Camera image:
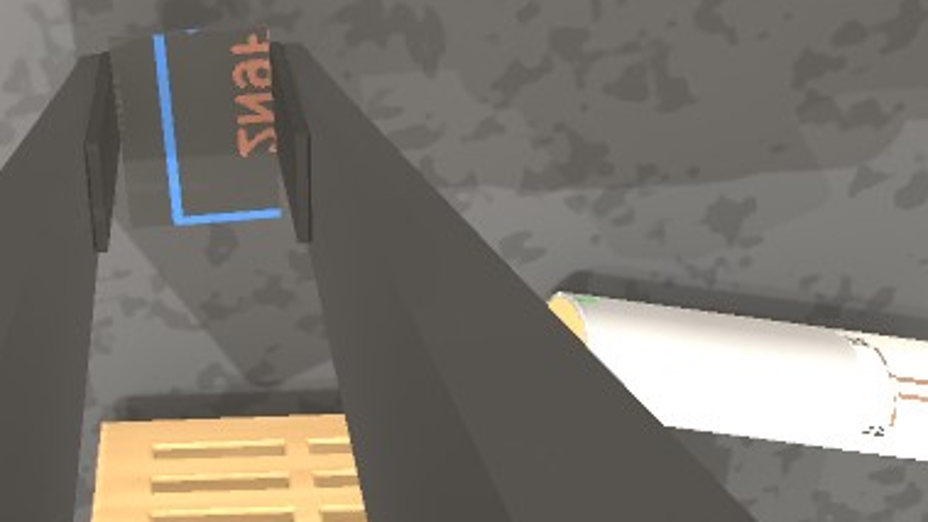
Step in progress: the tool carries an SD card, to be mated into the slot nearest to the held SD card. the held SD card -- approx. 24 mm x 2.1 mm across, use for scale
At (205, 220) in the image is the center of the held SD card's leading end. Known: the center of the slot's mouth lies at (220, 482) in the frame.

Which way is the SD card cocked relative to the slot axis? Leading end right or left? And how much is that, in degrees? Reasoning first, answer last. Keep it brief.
Leading end at (205, 220)
30 mm back along its center line: (188, 43)
If it were straight, that would be at (195, 47)
The difference has a component of 7.2 px left
At about 6.63 px/mm, that's 7.2 / 6.63 = 1.1 mm
Its rear end leans asin(1.1 / 30) = 2° that way, so its leading end points right
Final answer: Right, 2°

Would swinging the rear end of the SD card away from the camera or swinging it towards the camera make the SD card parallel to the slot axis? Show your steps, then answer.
If it were straight, the SD card would be seen about 58° from end-on
It's seen about 61° from end-on
Its rear end leans 61 - 58 = 3° away from the camera, so its leading end points towards the camera
Final answer: Towards
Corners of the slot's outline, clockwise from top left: (153, 479), (287, 474), (289, 485), (153, 490)
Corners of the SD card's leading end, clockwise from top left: (131, 223), (279, 210), (280, 217), (131, 229)
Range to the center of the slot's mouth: 18.9 cm
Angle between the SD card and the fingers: 92°
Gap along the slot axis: 54.7 mm
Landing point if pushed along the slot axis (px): (220, 481)
